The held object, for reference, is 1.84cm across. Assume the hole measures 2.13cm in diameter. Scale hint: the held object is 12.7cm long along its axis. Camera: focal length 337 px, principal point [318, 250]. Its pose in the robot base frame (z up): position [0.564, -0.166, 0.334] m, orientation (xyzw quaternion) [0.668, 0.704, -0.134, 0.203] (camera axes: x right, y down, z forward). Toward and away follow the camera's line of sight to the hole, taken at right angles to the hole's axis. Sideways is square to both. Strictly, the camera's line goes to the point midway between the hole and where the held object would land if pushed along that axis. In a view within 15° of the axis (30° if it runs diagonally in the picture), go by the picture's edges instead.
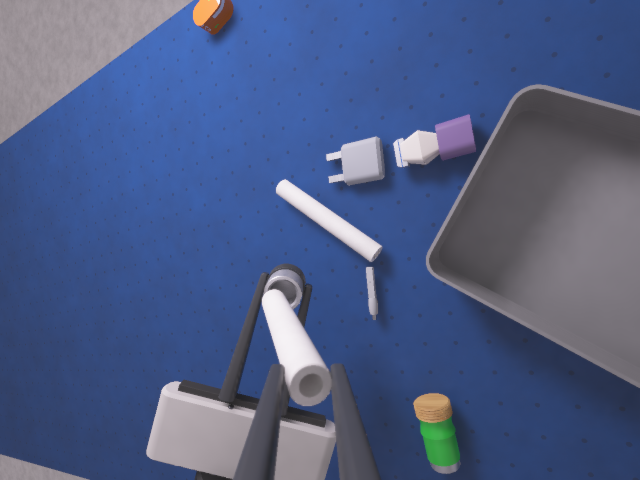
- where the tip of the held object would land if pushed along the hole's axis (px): [274, 300]
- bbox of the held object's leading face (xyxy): [261, 289, 285, 312]

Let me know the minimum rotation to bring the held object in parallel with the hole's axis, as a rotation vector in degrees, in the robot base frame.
[15, 4, -4]
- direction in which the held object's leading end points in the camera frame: [-0.24, -0.12, 0.96]
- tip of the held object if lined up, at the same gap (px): [282, 295]

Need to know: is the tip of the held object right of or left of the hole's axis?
left

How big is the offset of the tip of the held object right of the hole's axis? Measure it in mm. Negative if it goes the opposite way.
-4.6
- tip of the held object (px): [273, 301]
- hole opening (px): [282, 294]

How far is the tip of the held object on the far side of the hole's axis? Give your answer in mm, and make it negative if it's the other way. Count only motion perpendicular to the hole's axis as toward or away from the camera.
6.7

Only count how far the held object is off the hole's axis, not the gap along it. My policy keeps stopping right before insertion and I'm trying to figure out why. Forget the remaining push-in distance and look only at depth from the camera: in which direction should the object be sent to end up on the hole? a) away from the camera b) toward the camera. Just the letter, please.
b
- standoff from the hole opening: 2.6 mm
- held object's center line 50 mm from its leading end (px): [283, 322]

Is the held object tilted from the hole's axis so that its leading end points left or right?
left

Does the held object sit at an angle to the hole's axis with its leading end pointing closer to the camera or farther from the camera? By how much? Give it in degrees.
farther, 10°

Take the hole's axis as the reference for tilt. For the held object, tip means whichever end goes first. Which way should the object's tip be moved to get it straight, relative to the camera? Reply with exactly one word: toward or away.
toward

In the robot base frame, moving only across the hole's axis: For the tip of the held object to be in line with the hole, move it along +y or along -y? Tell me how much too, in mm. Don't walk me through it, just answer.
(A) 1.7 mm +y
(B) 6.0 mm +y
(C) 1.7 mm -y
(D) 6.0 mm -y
B

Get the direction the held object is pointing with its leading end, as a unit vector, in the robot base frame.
[-0.01, -0.67, -0.74]
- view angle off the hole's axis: 21°
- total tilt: 16°
